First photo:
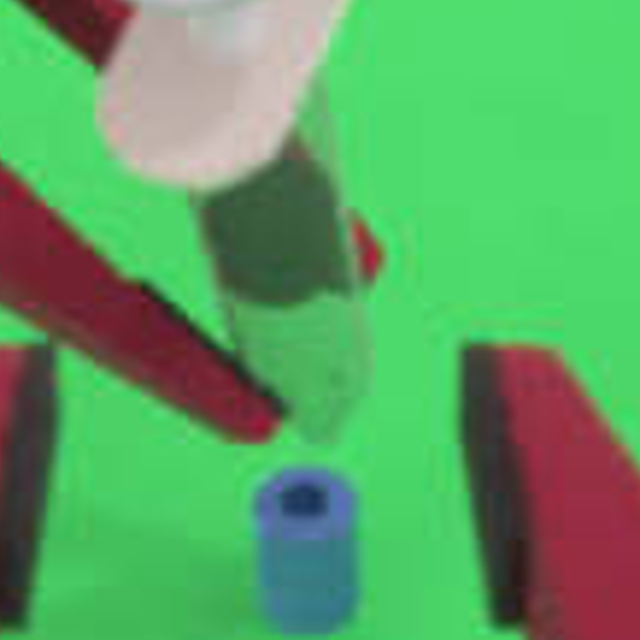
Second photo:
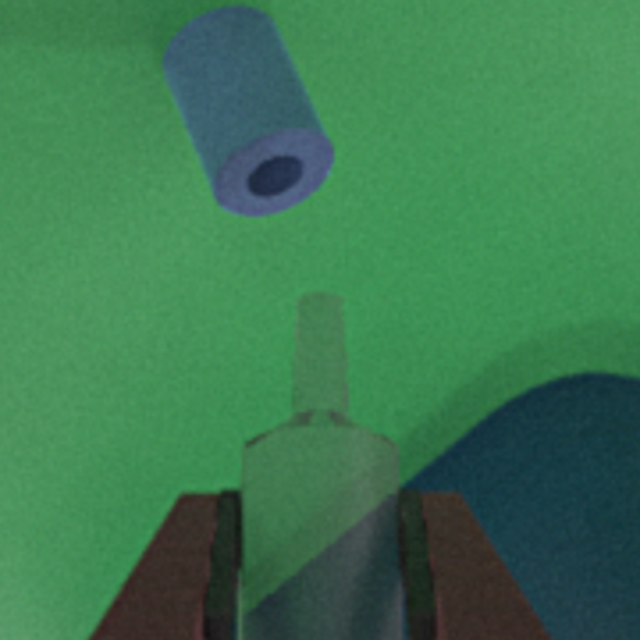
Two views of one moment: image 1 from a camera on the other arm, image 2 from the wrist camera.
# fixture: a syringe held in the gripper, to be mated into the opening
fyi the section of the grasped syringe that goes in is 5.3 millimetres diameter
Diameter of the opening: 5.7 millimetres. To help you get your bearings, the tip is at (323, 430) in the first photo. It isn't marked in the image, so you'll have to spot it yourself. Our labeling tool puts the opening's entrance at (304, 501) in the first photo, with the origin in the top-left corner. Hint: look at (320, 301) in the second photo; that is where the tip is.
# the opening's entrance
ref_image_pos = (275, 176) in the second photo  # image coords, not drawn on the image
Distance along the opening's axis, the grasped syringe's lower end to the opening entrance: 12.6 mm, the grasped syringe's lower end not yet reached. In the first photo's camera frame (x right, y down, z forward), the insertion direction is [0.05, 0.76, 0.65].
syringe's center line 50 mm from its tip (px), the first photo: (265, 190)
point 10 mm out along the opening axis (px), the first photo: (301, 436)
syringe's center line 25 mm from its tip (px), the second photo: (320, 566)
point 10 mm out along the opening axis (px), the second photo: (312, 260)
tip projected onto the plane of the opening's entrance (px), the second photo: (274, 197)
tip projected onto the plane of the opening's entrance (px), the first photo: (326, 512)

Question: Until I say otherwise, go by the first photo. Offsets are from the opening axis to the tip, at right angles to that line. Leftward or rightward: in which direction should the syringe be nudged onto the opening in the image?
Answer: Leftward

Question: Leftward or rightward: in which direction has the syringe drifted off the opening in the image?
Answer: Rightward

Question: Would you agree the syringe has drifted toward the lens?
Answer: Yes

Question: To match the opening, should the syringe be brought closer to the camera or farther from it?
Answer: Farther

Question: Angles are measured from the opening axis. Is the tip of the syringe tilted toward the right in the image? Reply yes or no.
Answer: yes

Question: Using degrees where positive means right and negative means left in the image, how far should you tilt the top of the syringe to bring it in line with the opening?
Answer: 4.9°

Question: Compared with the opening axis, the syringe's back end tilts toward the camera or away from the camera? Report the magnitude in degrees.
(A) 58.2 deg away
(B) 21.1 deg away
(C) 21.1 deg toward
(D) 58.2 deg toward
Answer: C

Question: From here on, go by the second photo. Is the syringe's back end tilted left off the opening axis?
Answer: yes

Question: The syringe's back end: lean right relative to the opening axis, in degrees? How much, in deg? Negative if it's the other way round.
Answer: -21.3
